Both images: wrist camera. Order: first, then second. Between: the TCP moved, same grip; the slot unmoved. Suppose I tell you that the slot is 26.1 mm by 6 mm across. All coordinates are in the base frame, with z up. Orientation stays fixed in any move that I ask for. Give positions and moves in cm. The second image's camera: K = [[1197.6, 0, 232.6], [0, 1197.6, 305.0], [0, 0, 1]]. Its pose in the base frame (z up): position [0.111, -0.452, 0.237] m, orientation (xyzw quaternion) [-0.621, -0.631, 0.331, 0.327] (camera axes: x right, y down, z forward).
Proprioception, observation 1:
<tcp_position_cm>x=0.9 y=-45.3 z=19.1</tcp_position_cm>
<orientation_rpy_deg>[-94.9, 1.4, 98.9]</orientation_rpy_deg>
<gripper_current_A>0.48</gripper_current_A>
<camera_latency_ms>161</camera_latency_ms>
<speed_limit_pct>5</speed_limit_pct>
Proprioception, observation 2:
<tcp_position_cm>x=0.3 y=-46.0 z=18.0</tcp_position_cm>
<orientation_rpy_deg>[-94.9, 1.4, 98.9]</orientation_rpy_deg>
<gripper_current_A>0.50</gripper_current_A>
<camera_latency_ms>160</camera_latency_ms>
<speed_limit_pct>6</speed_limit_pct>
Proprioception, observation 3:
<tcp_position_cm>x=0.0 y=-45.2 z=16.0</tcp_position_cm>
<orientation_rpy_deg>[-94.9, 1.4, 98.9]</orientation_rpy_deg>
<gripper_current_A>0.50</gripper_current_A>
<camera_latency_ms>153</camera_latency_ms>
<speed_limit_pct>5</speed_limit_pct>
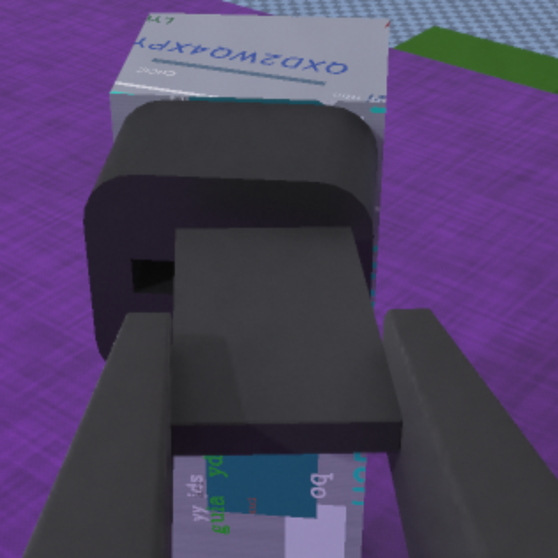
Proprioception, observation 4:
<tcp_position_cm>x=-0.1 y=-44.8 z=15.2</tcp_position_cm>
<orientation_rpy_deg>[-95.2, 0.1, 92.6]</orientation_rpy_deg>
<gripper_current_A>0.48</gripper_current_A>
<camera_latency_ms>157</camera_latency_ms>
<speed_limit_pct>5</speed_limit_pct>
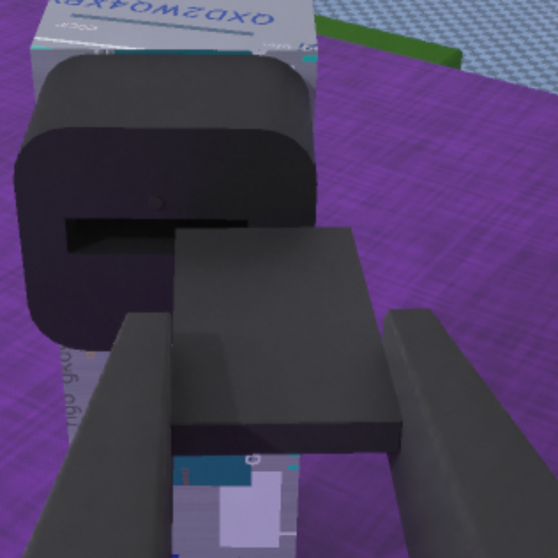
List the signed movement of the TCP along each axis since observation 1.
x=-1.0 y=0.5 z=-3.9
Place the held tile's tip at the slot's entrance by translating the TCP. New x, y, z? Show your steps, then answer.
Now at x=-0.1 y=-44.8 z=15.2
Move by x=-0.3 y=-1.5 z=-0.1
x: -0.1 - 0.3 = -0.4
y: -44.8 - 1.5 = -46.3
z: 15.2 - 0.1 = 15.1
So: x=-0.4 y=-46.3 z=15.1
